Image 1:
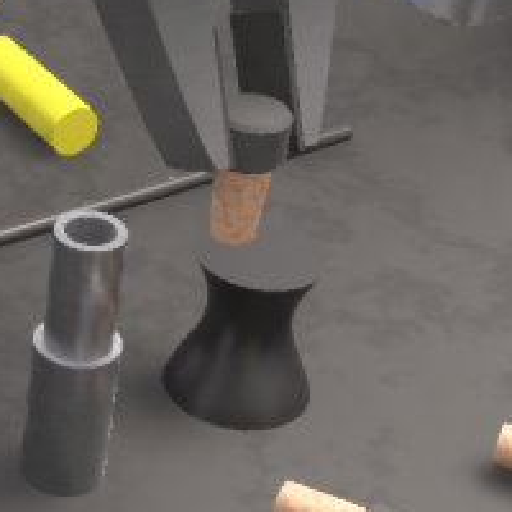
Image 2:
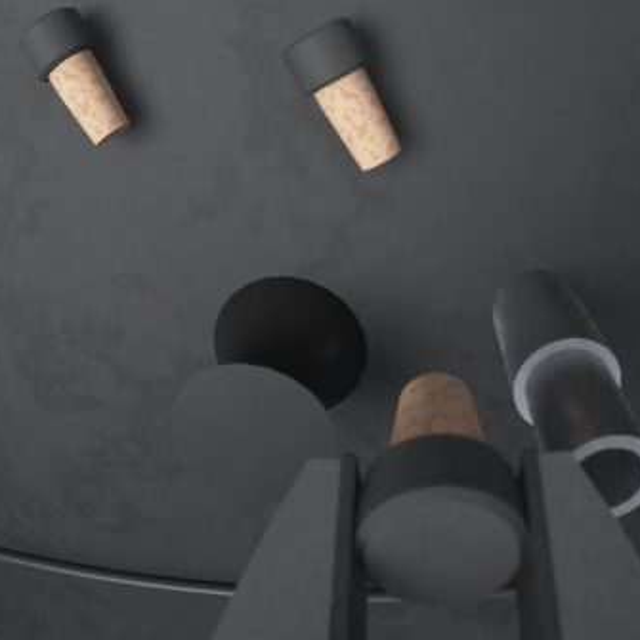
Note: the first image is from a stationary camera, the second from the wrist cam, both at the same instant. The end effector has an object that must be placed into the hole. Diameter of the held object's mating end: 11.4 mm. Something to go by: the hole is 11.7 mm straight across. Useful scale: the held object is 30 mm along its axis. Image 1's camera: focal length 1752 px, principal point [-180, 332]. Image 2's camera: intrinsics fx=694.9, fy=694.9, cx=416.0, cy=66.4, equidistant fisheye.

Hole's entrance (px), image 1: [90, 230]
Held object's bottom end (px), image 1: [232, 232]
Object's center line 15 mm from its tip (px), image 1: [242, 172]
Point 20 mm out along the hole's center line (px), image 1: [100, 150]
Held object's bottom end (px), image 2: [435, 403]
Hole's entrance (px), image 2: [607, 480]
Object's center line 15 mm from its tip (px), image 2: [438, 469]
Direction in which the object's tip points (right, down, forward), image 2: [0.00, -0.04, 1.00]
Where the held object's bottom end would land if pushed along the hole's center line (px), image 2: [435, 393]
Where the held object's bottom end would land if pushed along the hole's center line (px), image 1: [230, 243]
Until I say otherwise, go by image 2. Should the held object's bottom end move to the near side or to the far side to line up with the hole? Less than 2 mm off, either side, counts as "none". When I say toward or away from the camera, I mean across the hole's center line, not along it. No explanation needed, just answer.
Far side
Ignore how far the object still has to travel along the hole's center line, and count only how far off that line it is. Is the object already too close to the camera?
Yes
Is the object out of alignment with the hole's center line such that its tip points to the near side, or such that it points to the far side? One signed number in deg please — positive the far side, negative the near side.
0
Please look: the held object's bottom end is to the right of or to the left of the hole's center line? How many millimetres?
19.7 mm left
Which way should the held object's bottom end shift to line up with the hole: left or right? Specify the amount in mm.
19.7 mm right
